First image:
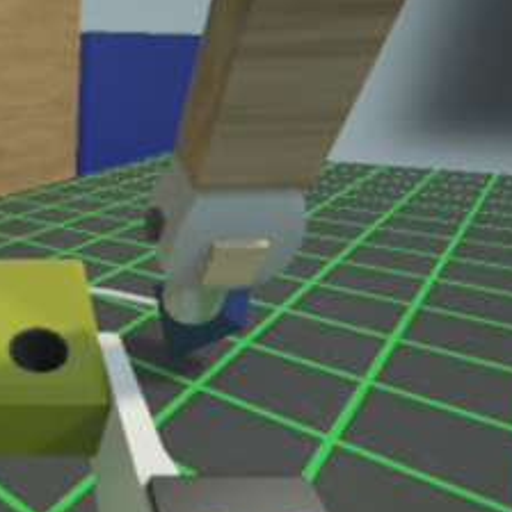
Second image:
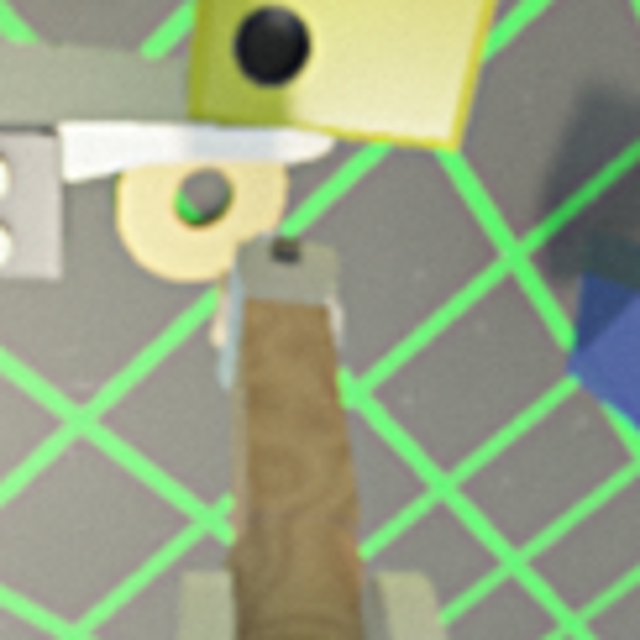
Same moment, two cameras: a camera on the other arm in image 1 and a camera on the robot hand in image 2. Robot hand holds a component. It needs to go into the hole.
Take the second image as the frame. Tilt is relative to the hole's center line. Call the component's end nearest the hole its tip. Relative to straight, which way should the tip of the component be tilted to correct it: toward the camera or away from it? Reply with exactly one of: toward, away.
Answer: toward
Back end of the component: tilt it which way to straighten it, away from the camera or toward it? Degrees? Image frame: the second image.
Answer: Away from the camera, 2°
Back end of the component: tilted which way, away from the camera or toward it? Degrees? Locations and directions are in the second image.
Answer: Toward the camera, 2°
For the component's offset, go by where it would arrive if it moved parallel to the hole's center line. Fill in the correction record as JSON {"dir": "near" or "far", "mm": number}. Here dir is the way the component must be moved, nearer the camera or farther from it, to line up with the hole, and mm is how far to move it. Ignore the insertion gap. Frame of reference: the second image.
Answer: {"dir": "near", "mm": 21}
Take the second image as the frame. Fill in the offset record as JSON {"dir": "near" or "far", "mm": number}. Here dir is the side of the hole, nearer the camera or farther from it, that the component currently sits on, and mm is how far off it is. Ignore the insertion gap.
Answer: {"dir": "far", "mm": 21}
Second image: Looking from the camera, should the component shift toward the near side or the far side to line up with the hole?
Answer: Near side
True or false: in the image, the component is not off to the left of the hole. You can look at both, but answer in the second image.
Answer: False
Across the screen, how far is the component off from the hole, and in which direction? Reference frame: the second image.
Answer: 2 mm to the left
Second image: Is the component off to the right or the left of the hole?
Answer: It's off to the left.
